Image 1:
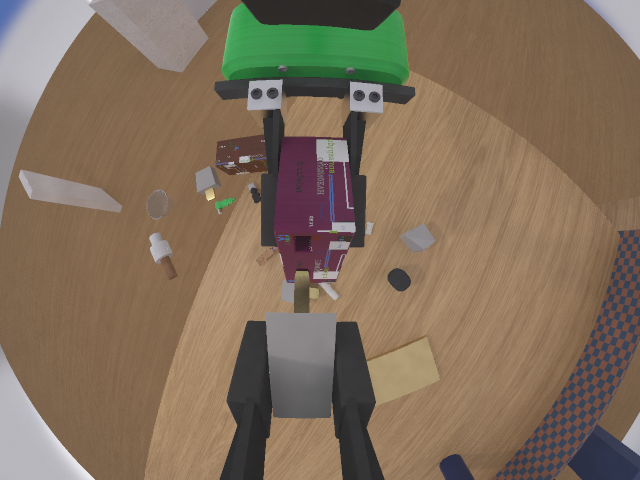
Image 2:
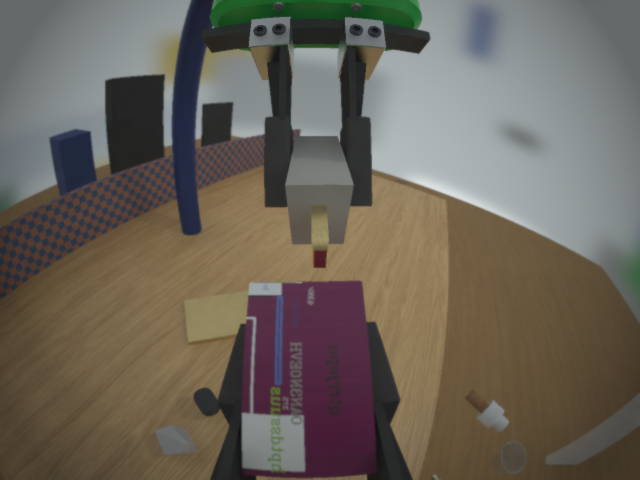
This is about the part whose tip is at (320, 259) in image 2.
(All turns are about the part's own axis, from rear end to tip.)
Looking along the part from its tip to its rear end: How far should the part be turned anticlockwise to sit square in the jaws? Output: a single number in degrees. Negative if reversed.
0.0
